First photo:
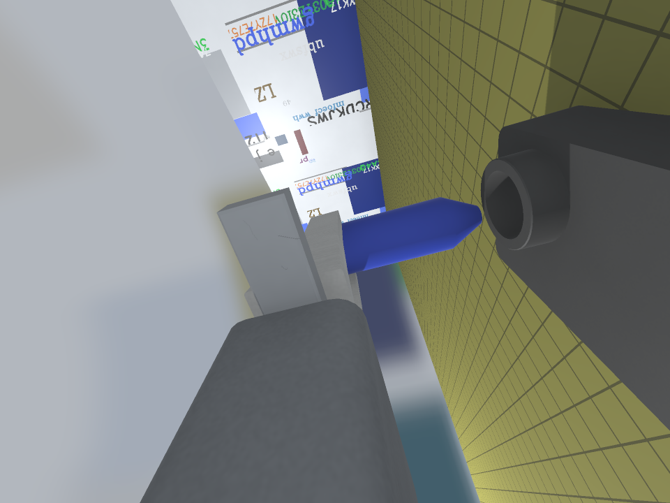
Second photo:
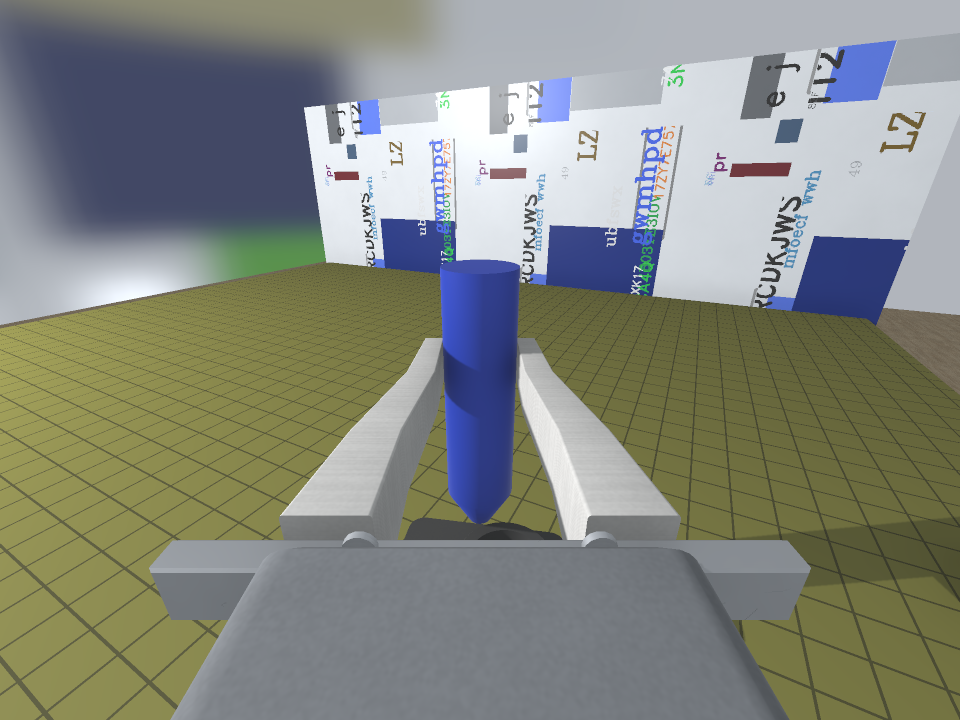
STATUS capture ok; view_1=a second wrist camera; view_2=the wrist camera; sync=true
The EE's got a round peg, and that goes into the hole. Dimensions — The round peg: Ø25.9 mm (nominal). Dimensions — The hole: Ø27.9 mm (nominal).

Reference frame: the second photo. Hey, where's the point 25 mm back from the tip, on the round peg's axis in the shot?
[479, 466]
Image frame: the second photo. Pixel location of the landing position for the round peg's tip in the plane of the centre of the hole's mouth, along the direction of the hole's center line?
[479, 517]
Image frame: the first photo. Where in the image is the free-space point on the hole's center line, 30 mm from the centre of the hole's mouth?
[427, 224]
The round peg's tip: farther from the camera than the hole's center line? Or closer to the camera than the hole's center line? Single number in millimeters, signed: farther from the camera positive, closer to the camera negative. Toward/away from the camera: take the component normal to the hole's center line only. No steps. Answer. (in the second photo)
+20.4
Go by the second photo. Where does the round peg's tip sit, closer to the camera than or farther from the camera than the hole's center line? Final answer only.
farther
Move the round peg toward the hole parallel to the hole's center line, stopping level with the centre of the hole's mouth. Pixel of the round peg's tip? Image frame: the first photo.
[479, 214]
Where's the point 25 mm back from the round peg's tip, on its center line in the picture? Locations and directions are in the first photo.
[425, 228]
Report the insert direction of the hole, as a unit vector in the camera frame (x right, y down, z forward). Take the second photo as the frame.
[0.00, 0.92, 0.39]
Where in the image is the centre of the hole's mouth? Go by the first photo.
[502, 205]
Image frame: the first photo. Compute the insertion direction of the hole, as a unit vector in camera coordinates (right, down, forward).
[0.96, -0.25, -0.11]
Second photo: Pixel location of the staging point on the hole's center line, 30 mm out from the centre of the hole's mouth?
[507, 495]
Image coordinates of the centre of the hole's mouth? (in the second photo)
[505, 558]
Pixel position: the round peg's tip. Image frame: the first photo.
[477, 214]
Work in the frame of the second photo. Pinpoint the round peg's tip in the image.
[479, 515]
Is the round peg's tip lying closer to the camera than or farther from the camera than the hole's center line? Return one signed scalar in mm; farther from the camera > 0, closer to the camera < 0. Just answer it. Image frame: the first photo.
+22.8
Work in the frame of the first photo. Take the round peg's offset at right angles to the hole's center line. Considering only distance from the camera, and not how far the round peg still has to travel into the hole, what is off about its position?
It is too far from the camera
